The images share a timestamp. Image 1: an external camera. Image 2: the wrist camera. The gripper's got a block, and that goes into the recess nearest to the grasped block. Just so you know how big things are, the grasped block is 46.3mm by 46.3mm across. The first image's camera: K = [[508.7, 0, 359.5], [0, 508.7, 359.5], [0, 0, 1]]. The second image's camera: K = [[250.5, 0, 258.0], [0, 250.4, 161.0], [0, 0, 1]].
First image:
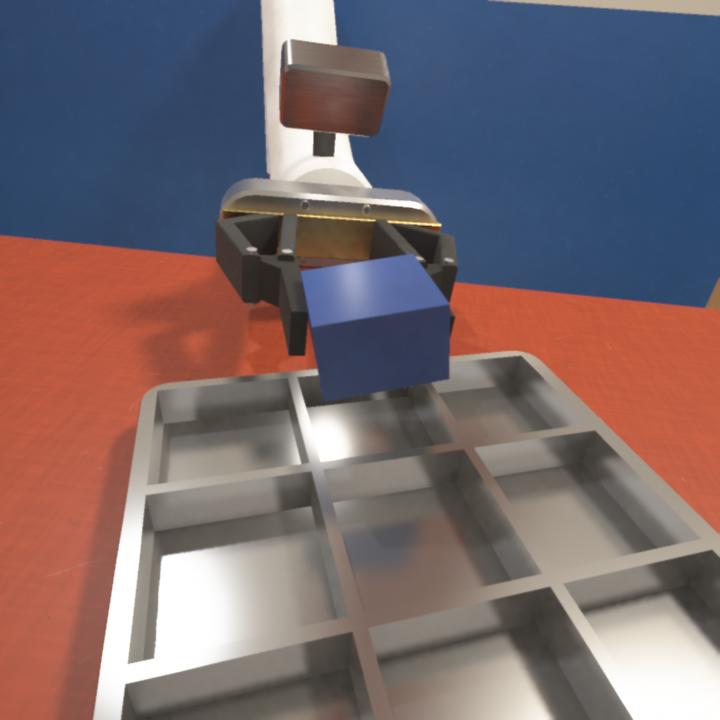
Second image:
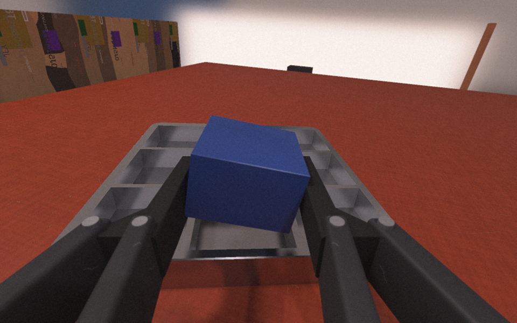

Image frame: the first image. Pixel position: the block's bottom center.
(374, 356)
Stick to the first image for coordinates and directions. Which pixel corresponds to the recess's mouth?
(372, 407)
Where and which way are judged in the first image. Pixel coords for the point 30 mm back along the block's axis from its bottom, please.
(368, 288)
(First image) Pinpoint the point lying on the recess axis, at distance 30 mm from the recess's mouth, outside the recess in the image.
(378, 343)
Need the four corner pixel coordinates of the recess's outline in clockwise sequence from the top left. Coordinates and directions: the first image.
(297, 377), (411, 366), (459, 441), (320, 461)
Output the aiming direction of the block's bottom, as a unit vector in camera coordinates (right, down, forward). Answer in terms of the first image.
[0.09, 0.83, 0.55]
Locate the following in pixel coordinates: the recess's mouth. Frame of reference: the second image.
(242, 213)
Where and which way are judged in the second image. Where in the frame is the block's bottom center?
(241, 194)
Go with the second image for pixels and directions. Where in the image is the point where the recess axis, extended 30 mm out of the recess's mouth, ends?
(244, 168)
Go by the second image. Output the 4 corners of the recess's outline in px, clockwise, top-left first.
(201, 187), (280, 187), (297, 247), (188, 250)
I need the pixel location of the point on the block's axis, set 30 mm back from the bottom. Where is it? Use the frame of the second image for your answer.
(252, 142)
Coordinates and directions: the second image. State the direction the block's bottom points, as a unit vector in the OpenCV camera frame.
[-0.21, 0.86, 0.46]
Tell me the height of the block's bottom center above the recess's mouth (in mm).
19.0 mm
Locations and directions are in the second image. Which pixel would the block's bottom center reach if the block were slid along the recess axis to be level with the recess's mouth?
(240, 222)
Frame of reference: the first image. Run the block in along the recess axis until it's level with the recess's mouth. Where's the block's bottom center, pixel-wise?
(371, 395)
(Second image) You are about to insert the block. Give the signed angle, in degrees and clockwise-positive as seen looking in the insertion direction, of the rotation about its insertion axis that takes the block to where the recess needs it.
-5°
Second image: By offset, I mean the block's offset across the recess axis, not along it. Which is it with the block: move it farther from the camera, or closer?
Move it farther from the camera, 7.7 mm.
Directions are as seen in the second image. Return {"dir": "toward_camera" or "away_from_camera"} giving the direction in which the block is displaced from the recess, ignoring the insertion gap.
{"dir": "toward_camera"}
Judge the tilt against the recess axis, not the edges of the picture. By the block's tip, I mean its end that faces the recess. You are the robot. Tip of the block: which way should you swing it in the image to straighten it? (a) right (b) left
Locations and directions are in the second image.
a
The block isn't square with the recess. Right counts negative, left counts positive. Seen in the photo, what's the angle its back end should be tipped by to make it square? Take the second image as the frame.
9°
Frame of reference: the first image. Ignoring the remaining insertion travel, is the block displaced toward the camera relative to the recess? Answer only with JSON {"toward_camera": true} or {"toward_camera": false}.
{"toward_camera": false}
